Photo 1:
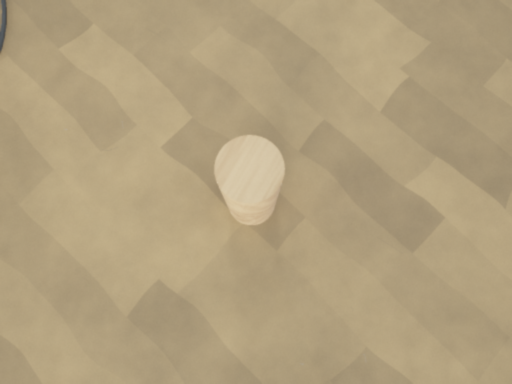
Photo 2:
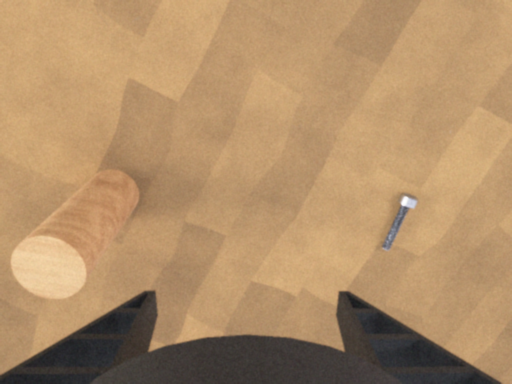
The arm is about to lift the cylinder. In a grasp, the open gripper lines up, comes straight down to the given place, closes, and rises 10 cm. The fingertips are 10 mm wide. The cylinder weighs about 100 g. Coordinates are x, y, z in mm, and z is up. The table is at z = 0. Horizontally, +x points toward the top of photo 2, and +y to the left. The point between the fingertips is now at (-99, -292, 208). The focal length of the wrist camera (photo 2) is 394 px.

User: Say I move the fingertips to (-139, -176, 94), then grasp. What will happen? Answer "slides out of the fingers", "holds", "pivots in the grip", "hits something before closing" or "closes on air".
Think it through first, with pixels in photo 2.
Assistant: Open fingertips: (21, 244) and (118, 245)
Their height above the table: 94 mm
Way in: clear.
The fingers overlap it by 26 mm from their tips.
Width at the pads: 42 mm
Once gripped, the pads press on it head-on.
Weight: about 100 g
Center of mass: (87, 223), 2 mm horizontally from the middle of where it's gripped
The pads can hold that.
Answer: holds

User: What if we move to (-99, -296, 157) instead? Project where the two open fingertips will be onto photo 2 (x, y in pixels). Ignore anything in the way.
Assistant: (189, 233) and (323, 234)

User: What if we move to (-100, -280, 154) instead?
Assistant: (156, 232) and (288, 232)

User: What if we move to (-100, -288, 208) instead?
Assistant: (147, 306) and (326, 307)

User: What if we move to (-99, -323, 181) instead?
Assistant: (249, 261) and (401, 261)
